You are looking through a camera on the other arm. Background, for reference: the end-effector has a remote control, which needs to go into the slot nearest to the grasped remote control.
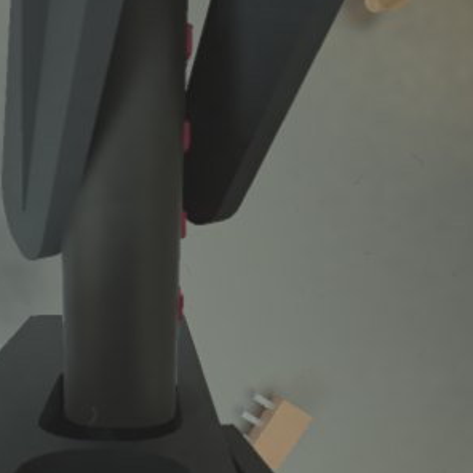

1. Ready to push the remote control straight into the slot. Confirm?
Yes. It's lined up and straight, so guide it straight in.

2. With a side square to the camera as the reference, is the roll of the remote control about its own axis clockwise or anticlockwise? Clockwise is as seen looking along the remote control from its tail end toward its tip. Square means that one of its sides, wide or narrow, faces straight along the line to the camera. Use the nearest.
clockwise

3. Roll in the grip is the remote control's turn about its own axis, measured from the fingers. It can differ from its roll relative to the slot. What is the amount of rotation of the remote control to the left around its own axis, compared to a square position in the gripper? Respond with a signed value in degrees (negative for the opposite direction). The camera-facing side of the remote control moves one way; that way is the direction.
29.7
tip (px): x=121, y=391
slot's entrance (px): x=113, y=396
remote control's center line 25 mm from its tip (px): x=122, y=247
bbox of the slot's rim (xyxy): [38, 365, 182, 441]
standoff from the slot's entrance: 1.0 mm
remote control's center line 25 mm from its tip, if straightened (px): x=122, y=247
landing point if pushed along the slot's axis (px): x=121, y=396
